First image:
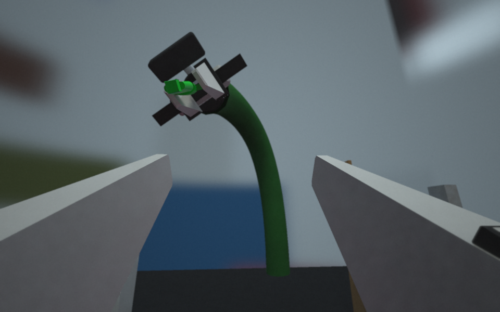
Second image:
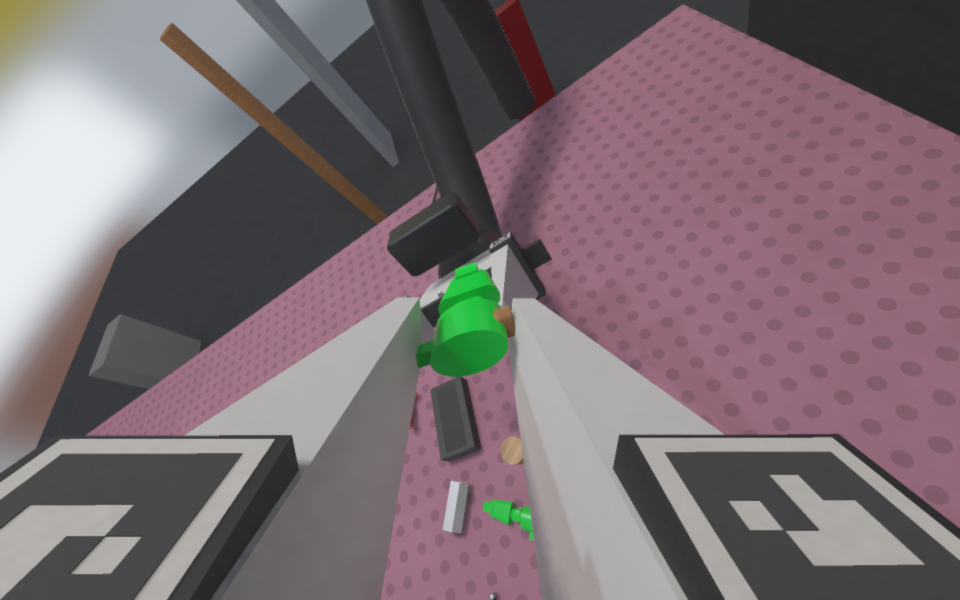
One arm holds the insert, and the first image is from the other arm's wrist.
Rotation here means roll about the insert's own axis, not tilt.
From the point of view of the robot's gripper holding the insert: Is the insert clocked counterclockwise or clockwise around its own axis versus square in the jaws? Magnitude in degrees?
Counterclockwise, 21°

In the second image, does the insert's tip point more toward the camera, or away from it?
Away

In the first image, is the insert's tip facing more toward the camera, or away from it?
Toward

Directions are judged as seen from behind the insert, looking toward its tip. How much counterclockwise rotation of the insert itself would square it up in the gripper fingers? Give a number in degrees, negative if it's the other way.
-21
